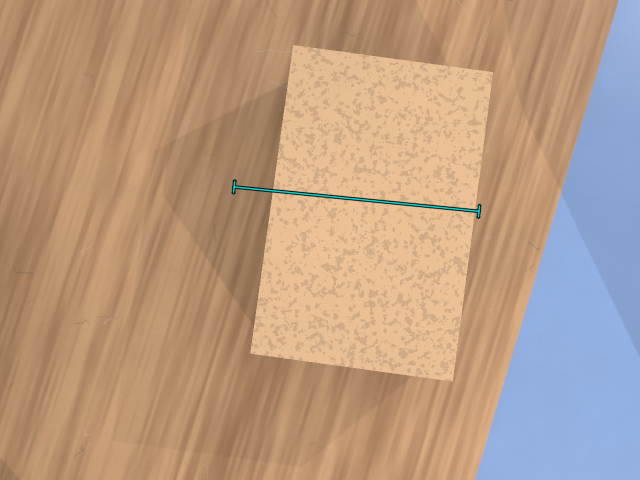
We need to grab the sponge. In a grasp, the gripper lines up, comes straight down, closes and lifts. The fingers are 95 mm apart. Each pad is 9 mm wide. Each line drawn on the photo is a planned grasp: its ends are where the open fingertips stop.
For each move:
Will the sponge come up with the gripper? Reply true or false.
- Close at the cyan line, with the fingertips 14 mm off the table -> true
